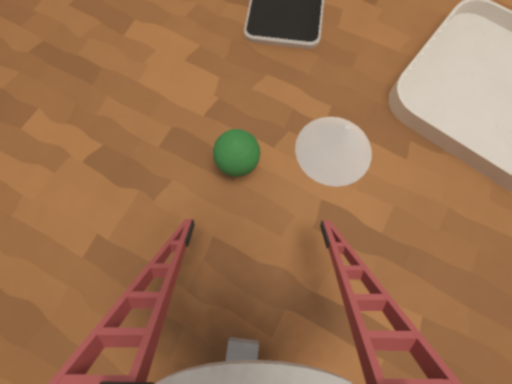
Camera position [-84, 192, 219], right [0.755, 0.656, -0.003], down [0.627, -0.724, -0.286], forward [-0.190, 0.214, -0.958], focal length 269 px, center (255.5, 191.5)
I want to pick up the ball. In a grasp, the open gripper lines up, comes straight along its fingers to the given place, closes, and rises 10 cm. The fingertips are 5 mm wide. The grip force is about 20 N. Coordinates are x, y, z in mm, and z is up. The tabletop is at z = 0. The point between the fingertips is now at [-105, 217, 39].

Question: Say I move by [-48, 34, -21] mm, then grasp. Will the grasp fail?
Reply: No.

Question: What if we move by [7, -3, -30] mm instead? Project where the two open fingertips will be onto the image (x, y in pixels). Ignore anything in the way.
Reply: [206, 237] and [316, 238]

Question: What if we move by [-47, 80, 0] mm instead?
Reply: [224, 105] and [334, 105]
